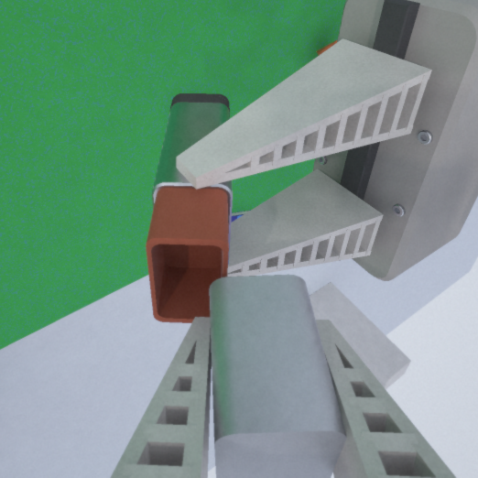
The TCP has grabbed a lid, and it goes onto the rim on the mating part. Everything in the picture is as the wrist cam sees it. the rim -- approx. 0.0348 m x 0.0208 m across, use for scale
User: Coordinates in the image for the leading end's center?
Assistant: [255, 319]
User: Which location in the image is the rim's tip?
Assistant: [188, 284]
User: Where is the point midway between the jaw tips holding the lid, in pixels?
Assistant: [261, 336]
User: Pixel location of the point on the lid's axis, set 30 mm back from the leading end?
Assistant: [272, 452]
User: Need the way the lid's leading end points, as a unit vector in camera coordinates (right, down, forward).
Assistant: [-0.02, -0.57, 0.82]
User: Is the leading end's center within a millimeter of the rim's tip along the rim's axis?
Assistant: no
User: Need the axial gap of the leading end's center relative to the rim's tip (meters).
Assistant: 0.0041 m
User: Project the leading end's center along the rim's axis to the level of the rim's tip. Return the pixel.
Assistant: [254, 305]
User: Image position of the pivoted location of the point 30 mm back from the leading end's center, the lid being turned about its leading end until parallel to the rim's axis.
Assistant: [265, 450]
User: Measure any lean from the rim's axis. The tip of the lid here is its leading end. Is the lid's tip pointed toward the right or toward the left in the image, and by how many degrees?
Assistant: Toward the left, 3°
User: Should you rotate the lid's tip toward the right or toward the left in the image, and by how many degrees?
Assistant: Toward the right, 3°
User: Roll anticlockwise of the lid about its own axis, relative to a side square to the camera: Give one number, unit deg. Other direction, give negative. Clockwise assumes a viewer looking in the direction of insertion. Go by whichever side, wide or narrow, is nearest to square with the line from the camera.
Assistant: -6
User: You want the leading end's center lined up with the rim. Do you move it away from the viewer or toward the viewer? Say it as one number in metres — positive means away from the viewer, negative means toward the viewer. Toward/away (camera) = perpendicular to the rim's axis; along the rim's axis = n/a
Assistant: -0.0088
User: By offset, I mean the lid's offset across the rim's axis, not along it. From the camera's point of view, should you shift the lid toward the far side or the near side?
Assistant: The near side
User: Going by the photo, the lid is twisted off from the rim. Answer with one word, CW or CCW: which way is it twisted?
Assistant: CCW
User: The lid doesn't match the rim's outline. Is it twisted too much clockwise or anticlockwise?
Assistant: anticlockwise
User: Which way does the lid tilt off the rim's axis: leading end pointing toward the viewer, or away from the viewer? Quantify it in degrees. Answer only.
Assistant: toward, 2°
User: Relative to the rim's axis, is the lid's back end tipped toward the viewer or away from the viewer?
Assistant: away
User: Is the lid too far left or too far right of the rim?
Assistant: right
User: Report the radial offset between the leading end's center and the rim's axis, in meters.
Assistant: 0.0201 m
